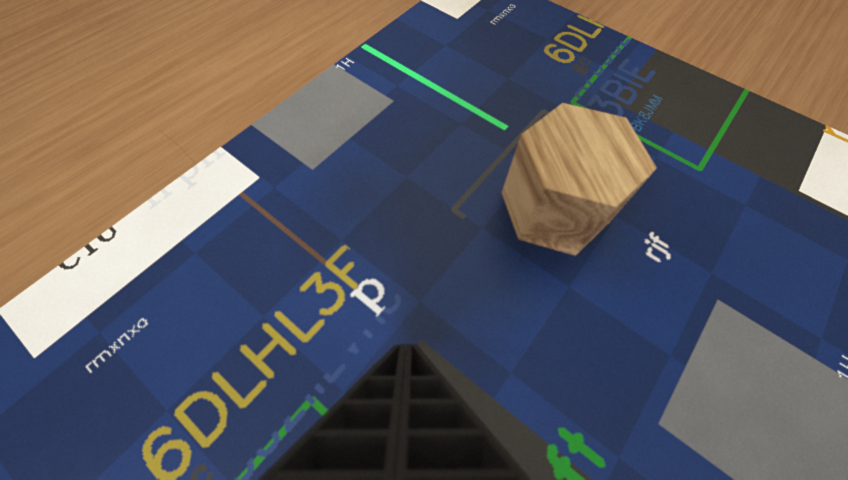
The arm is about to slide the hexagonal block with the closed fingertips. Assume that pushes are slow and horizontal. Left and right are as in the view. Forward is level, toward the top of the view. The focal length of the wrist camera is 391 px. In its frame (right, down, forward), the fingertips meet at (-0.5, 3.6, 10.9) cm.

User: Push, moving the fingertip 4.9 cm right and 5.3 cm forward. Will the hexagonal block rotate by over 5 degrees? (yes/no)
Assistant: no

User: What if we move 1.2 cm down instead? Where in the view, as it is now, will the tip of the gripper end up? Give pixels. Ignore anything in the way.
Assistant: (407, 377)
